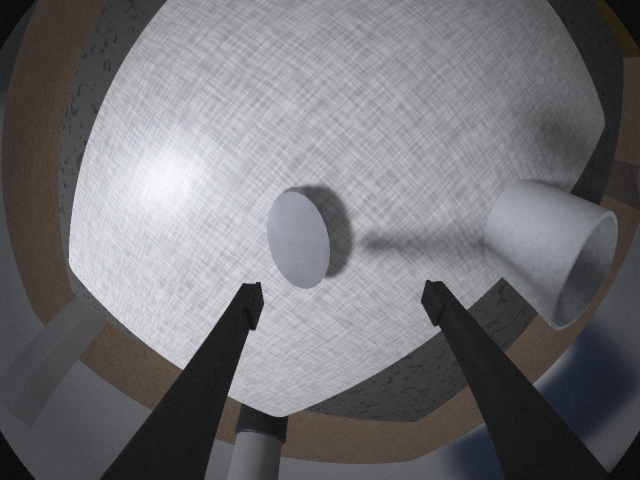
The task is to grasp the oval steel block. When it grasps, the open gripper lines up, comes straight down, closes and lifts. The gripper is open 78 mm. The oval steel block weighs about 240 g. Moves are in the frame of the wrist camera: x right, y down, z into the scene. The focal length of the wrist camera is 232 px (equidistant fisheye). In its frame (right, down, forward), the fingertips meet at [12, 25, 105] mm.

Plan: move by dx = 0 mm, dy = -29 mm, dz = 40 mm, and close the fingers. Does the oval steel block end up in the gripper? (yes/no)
no
